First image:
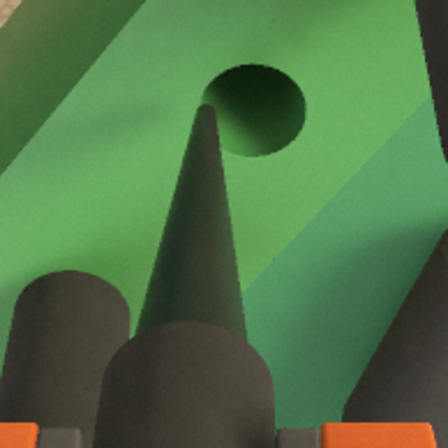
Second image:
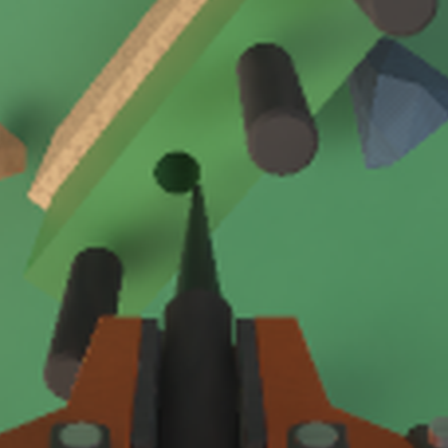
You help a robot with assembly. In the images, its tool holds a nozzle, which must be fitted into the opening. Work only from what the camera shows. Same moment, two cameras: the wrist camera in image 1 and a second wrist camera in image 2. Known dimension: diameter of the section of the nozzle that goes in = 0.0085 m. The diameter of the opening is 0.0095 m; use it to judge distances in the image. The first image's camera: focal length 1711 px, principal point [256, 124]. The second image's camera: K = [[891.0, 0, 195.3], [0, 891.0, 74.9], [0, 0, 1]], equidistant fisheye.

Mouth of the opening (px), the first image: [252, 111]
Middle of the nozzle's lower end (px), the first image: [205, 112]
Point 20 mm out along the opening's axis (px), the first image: [253, 239]
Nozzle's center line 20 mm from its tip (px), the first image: [198, 224]
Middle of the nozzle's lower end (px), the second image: [197, 187]
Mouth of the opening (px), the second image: [177, 173]
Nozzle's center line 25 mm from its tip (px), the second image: [197, 256]
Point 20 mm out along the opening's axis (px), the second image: [174, 215]
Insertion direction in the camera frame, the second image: [0.00, -0.29, 0.96]
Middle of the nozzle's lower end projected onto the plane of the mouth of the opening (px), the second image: [197, 180]
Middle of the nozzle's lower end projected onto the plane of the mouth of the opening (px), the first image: [206, 94]

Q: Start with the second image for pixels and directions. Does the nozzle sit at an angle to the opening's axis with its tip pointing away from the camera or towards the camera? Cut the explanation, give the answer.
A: Towards

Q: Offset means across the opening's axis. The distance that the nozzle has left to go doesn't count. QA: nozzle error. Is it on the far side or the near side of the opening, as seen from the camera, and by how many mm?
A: Far side, 2 mm

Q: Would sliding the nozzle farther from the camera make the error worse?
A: Yes

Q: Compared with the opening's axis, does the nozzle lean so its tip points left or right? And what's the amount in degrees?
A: 0 deg

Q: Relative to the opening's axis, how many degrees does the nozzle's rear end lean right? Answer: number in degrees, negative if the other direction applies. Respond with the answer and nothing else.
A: 0

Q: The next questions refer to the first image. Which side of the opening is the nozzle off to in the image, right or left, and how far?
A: Left, 4 mm
